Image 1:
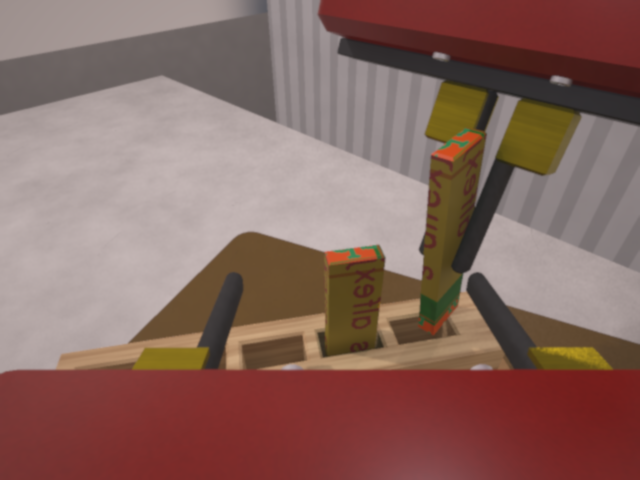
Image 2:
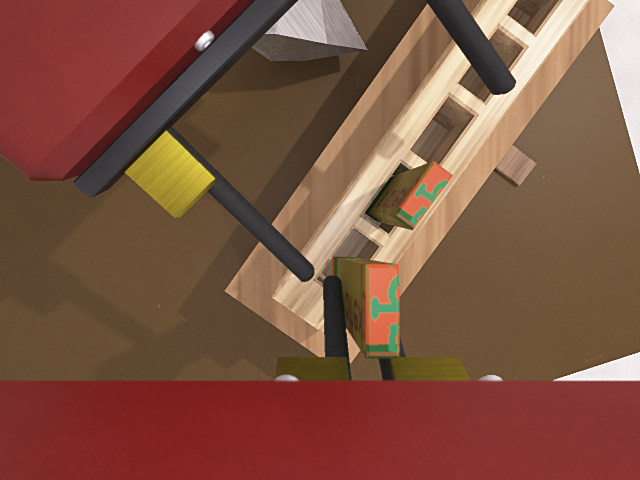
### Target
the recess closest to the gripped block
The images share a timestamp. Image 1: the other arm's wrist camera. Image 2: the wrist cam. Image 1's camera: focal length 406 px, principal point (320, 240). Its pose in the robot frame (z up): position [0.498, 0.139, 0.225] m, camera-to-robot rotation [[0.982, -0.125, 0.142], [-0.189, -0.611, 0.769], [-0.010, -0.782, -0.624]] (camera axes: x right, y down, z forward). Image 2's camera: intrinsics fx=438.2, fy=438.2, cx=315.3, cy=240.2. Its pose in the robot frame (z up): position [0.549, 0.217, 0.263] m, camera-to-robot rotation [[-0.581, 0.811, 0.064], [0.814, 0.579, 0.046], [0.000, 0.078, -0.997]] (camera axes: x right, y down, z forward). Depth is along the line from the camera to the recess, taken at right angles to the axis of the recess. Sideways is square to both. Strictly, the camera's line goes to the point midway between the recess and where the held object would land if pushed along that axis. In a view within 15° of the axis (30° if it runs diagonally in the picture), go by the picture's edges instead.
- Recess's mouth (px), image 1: (422, 326)
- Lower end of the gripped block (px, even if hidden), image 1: (438, 317)
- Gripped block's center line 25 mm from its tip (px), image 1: (443, 276)
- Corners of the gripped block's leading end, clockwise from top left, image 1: (443, 300), (455, 307), (432, 334), (420, 327)
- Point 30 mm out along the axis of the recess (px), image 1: (434, 274)
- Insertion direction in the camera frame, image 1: [0.01, 0.78, 0.62]
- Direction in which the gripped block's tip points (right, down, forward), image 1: [0.11, 0.76, 0.65]
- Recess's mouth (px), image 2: (348, 263)
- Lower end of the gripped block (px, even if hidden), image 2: (341, 281)
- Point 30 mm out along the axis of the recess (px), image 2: (354, 274)
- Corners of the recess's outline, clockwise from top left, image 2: (353, 227), (380, 246), (342, 297), (316, 279)
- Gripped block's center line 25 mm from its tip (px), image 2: (349, 287)
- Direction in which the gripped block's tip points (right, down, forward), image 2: [-0.05, 0.02, 1.00]
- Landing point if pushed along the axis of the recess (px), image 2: (340, 280)
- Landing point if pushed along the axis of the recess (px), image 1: (437, 320)

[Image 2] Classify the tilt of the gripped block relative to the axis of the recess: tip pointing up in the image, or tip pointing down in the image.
Down

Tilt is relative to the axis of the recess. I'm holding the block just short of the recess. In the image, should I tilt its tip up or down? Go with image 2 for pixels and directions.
Up

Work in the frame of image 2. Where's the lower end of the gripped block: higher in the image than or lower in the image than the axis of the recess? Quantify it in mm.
7 mm lower

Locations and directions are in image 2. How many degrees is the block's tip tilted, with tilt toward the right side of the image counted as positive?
-3°

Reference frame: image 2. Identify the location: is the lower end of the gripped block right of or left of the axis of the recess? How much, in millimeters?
3 mm left

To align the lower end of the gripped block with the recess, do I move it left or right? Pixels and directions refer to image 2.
Right

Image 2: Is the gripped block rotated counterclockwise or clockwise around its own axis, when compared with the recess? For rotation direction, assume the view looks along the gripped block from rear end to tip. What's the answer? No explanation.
Counterclockwise

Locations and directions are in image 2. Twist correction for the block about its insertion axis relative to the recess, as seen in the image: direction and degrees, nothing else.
clockwise 36°

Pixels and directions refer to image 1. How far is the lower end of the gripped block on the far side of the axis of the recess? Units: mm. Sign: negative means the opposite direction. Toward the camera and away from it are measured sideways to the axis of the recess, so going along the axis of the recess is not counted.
5

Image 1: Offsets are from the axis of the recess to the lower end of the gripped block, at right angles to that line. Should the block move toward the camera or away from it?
toward

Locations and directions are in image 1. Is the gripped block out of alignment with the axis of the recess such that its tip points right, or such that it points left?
Right

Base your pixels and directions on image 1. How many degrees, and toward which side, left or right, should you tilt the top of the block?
5 degrees, right
